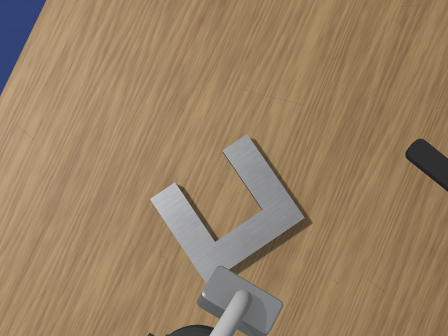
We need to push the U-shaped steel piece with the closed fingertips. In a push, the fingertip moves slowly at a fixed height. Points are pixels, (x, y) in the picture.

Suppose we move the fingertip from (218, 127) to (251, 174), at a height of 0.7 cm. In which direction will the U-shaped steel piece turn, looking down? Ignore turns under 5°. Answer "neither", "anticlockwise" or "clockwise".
clockwise
